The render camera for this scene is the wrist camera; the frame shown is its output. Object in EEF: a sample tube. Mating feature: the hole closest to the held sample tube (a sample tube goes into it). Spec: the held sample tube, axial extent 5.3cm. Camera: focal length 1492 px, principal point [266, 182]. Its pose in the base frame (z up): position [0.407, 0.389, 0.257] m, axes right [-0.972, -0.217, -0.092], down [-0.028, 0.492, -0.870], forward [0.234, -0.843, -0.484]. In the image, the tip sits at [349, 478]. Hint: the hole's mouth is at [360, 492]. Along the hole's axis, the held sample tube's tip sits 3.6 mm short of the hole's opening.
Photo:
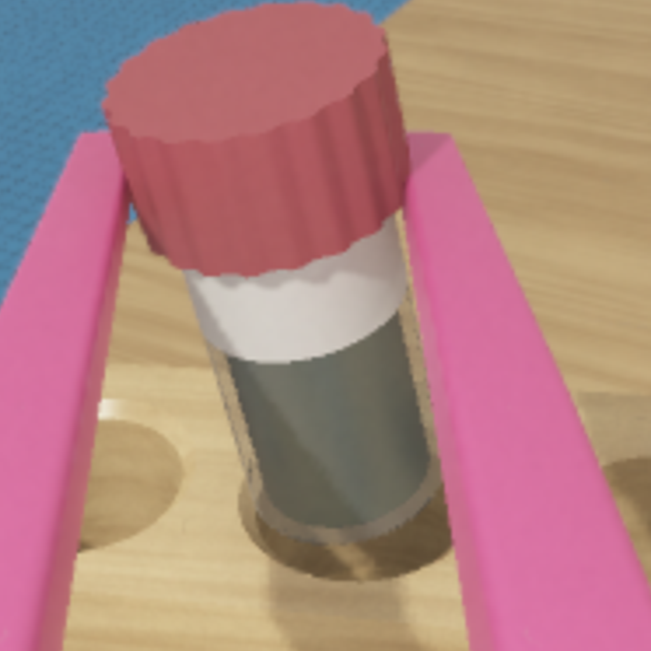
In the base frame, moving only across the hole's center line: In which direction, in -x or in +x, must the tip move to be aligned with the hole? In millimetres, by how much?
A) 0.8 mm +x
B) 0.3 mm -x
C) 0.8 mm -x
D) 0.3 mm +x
C
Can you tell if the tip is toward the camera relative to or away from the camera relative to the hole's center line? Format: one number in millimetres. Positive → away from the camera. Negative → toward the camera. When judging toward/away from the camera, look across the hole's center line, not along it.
-1.6
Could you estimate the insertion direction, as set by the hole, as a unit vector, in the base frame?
[0.00, 0.00, -1.00]
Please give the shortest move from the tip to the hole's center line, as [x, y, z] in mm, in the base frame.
[-0.8, -1.8, 0.0]
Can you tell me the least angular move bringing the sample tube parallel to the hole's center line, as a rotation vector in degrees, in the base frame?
[3, -7, 0]
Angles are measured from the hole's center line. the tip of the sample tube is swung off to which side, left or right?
right
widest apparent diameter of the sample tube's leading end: 177 px
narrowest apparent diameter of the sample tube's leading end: 120 px
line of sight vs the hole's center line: 49°
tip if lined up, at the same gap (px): [358, 468]
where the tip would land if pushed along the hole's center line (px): [351, 502]
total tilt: 7°
